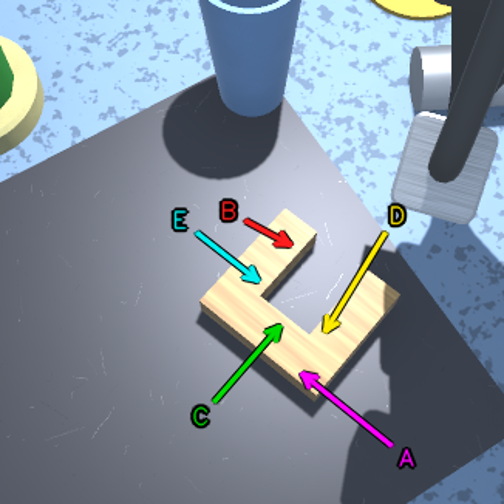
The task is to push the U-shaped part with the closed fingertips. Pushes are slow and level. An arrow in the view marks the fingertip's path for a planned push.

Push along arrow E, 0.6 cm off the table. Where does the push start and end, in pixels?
From (197, 233) to (257, 280)

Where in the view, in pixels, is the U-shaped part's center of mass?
(293, 308)

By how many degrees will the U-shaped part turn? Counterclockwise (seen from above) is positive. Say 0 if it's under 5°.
0
